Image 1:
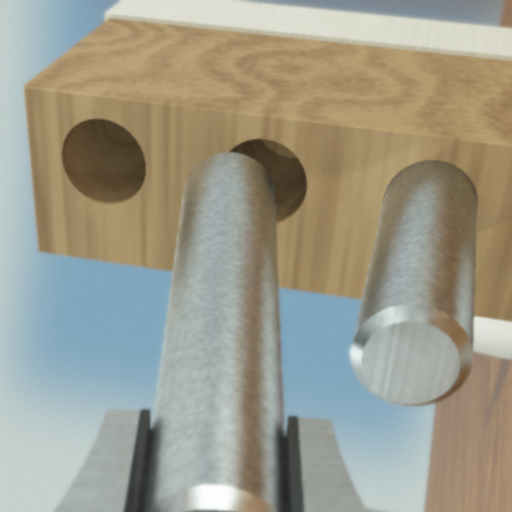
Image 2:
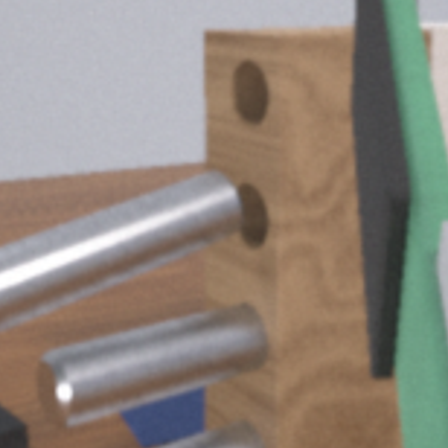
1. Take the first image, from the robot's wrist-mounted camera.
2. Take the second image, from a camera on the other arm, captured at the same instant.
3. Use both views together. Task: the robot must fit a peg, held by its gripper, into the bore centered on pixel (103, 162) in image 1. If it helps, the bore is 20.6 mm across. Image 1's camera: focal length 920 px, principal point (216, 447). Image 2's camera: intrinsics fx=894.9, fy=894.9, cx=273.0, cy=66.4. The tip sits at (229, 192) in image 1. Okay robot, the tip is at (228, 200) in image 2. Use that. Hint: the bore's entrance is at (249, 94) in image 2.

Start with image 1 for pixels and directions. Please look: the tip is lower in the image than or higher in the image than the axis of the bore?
Lower
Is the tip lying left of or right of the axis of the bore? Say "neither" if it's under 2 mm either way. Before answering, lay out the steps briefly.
Tip at (229, 192), bore at (103, 162)
Gap along the axis ≈ 7.8 mm
Pushed straight in, it lands at (236, 179)
Its miss has a component of 133.3 px right
Scale that way ≈ 4.21 px/mm
Offset = 133.3 / 4.21 = 31.7 mm
=> Right
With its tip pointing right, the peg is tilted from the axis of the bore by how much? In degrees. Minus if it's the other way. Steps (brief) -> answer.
Tip at (229, 192)
50 mm back along its center line: (223, 313)
If it were straight, that would be at (169, 302)
The difference has a component of 53.4 px right
At about 5.43 px/mm, that's 53.4 / 5.43 = 9.8 mm
Its back end leans asin(9.8 / 50) = 11° that way, so its tip points left
=> -11
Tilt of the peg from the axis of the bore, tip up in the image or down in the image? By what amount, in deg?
Up, 2°
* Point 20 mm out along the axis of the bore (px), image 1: (74, 196)
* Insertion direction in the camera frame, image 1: [0.23, -0.61, 0.76]
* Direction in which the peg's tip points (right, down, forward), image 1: [0.03, -0.65, 0.76]
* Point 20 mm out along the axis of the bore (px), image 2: (192, 98)
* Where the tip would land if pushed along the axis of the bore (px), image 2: (249, 197)
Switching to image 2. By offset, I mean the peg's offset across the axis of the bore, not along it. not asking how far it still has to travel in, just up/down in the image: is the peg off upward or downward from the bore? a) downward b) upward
a
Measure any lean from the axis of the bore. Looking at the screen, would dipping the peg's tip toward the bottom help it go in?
Yes
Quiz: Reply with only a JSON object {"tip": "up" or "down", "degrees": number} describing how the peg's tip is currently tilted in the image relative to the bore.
{"tip": "up", "degrees": 11}
